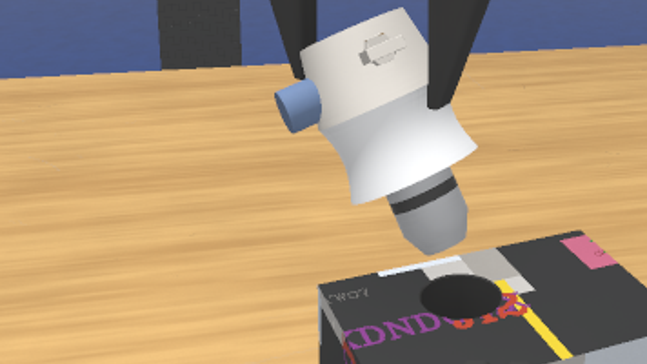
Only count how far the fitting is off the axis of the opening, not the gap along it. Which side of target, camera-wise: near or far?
Far.

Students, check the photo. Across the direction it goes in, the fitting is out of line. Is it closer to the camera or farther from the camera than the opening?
Farther

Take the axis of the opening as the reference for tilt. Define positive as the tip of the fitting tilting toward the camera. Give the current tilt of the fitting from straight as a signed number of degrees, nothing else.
16

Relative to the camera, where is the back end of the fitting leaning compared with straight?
Away from the camera

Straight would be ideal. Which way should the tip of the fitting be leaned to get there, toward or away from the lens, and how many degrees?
Away from the lens, 16°

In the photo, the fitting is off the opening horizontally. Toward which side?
The left side

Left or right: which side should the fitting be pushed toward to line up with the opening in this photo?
right

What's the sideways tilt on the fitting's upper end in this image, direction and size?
Left, 25°
